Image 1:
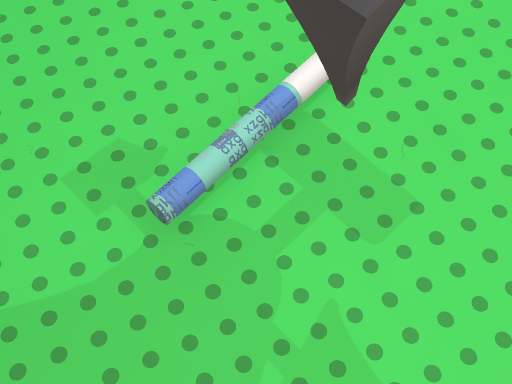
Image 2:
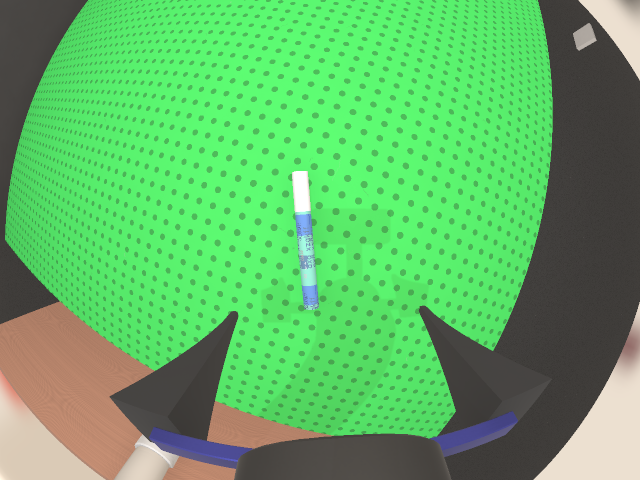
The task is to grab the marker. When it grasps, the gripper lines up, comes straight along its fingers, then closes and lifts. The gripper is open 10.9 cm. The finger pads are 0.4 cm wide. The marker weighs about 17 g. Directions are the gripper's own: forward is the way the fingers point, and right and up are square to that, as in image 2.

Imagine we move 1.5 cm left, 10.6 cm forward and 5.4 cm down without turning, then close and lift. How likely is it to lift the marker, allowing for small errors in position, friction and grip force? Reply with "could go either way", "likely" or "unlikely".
likely

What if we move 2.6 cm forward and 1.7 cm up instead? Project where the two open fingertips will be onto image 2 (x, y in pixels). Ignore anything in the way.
[244, 268] and [409, 264]

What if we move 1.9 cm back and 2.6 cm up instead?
[218, 294] and [439, 287]

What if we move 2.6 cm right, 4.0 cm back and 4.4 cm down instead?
[281, 414] and [460, 395]

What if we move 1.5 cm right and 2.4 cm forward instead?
[268, 293] and [426, 287]

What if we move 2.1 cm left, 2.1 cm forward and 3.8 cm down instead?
[228, 335] and [373, 335]

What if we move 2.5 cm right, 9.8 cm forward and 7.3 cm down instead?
[297, 313] and [398, 309]

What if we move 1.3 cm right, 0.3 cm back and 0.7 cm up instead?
[256, 308] and [442, 300]

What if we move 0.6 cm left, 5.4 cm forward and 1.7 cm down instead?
[251, 290] and [385, 287]
